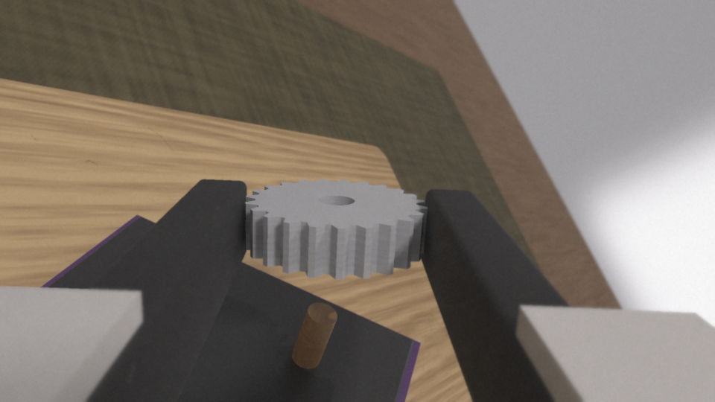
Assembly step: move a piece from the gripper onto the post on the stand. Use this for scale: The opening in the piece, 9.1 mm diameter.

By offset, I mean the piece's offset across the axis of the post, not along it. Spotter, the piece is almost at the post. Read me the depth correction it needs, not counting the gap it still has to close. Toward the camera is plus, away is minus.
-2 mm
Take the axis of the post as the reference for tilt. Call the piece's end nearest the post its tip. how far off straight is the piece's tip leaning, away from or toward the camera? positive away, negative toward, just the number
-14°
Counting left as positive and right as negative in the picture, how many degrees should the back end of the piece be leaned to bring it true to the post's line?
-17°
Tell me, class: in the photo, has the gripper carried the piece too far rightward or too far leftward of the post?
It has carried it too far leftward.
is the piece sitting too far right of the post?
no
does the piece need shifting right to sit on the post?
yes
